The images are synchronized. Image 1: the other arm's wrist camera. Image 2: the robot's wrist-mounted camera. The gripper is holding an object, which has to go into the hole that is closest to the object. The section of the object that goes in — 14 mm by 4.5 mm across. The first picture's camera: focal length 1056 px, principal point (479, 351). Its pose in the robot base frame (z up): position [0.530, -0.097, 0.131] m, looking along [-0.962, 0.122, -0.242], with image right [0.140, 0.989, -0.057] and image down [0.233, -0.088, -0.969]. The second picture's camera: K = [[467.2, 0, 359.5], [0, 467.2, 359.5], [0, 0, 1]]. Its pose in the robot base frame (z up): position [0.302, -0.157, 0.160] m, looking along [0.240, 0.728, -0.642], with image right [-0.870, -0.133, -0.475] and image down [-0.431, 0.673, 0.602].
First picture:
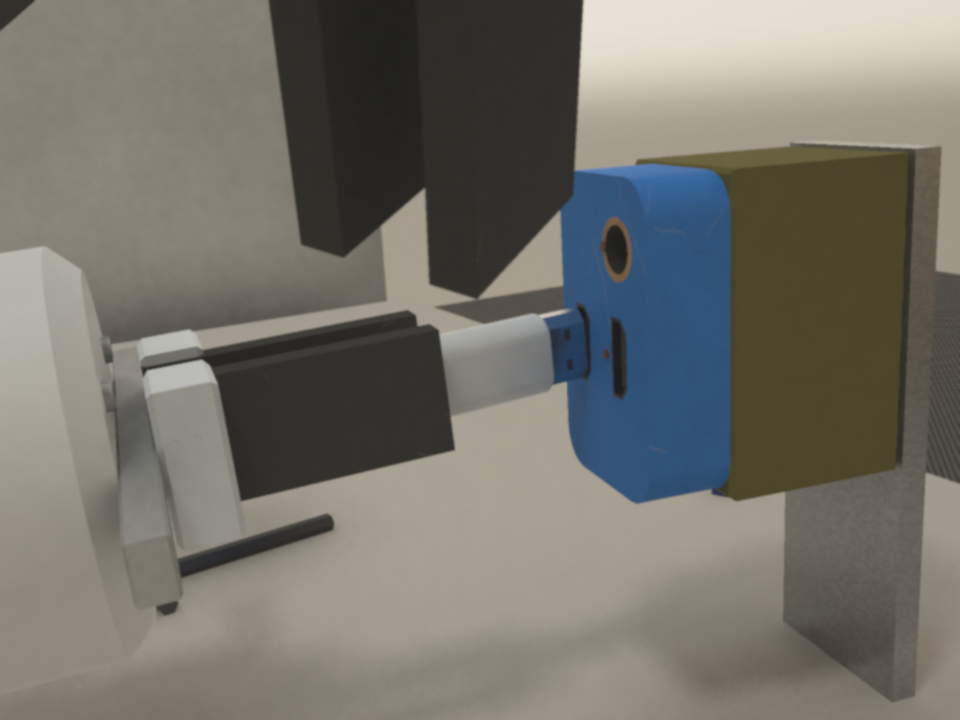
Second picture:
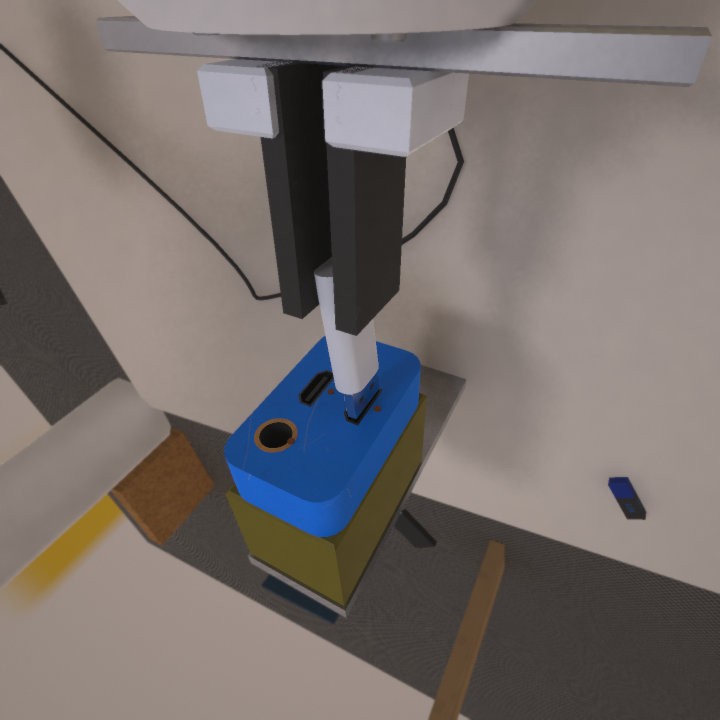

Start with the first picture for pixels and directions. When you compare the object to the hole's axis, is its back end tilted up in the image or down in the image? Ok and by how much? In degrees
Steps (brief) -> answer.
Tip at (581, 343)
20 mm back along its center line: (493, 364)
If it were straight, that would be at (487, 356)
The difference has a component of 8.7 px down in the image
At about 5.15 px/mm, that's 8.7 / 5.15 = 1.7 mm
Its back end leans asin(1.7 / 20) = 5° that way, so its tip points up in the image
=> down, 5 degrees

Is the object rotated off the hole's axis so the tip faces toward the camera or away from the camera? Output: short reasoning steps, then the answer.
Tip at (581, 343)
20 mm back along its center line: (493, 364)
If it were straight, that would be at (487, 356)
The difference has a component of 3.3 px toward the camera
At about 1.63 px/mm, that's 3.3 / 1.63 = 2.0 mm
Its back end leans asin(2.0 / 20) = 6° that way, so its tip points away from the camera
=> away

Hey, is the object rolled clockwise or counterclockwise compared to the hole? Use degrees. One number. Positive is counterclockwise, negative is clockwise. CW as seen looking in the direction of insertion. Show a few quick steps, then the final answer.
Across its tip, its midline runs from (578, 309) to (583, 376)
Matched to the hole, that would run from (578, 309) to (583, 376)
So it's rolled about 0°
=> 0
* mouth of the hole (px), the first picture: (584, 342)
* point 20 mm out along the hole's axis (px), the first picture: (490, 355)
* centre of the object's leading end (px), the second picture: (361, 401)
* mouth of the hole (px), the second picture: (361, 403)
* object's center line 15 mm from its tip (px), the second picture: (355, 360)
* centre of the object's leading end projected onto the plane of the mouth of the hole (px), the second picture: (361, 403)
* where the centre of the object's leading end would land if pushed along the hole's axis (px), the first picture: (584, 342)
